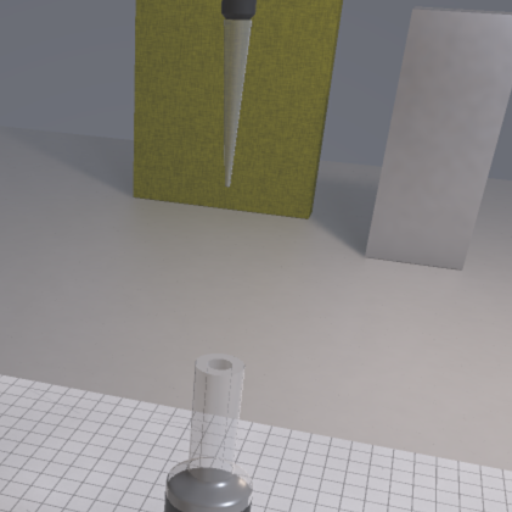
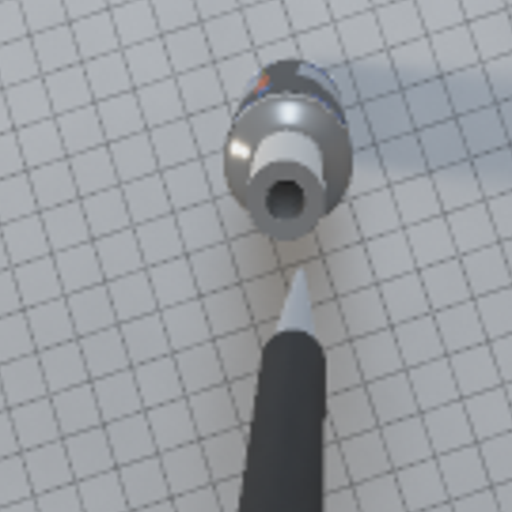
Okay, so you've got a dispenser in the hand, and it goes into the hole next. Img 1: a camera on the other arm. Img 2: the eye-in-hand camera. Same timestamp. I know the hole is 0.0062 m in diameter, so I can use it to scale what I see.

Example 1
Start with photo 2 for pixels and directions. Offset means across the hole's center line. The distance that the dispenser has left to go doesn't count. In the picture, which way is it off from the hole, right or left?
right

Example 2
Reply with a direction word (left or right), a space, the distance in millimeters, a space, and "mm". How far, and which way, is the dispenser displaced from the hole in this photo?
right 2.5 mm

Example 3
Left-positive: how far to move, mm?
2.5 mm

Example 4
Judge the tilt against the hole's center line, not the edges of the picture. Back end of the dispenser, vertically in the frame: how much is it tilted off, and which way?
2.0°, down

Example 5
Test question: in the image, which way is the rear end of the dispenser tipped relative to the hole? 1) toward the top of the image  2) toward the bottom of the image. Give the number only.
2

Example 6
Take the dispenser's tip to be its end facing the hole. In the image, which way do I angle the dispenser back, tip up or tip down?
Tip down
